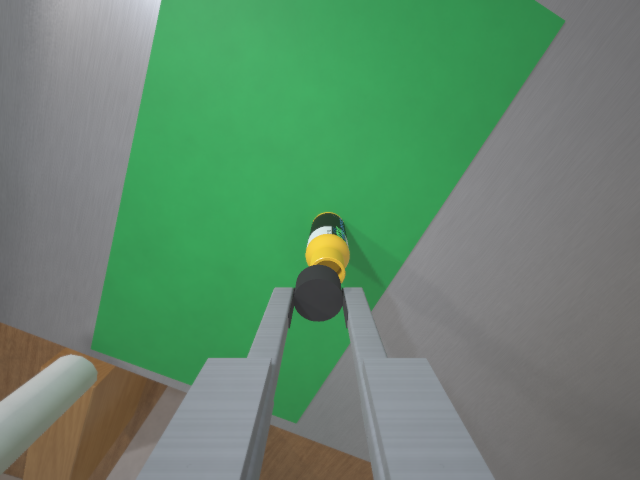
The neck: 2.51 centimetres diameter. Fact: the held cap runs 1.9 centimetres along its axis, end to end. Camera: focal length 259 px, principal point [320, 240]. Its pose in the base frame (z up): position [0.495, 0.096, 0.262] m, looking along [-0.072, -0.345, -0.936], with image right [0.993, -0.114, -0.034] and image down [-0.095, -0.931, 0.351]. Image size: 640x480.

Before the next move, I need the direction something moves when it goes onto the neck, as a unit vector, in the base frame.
[0.00, 0.00, -1.00]

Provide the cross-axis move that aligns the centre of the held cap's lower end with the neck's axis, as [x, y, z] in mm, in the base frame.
[6.0, 2.0, 0.0]

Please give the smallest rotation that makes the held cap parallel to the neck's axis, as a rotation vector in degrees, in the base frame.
[0, -2, 0]

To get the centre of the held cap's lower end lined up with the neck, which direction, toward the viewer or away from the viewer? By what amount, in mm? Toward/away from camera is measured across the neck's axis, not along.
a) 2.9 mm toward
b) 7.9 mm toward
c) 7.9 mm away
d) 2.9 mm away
a

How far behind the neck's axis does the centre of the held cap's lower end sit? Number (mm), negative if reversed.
+2.9

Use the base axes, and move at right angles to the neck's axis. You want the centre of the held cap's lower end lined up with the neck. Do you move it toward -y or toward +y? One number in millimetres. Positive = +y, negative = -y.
+2.0
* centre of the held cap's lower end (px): [318, 284]
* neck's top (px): [327, 273]
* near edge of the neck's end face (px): [328, 258]
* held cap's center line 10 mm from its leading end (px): [318, 292]
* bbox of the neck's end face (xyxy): [309, 258, 344, 289]
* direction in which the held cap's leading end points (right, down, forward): [0.00, -0.34, 0.94]
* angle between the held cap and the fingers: 5.3°
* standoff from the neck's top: 10.0 mm
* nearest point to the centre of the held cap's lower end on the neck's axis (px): [327, 281]
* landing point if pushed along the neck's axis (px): [318, 277]
